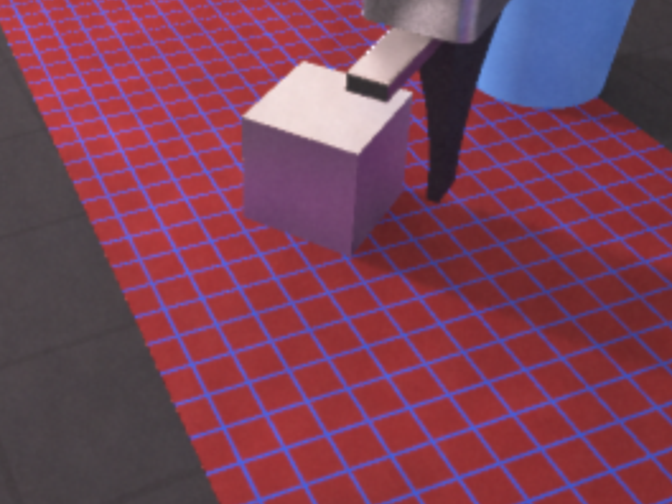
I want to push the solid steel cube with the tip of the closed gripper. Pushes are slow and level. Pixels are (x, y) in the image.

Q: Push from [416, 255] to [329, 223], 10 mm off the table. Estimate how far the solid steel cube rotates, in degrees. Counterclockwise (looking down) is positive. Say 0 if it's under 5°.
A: -11
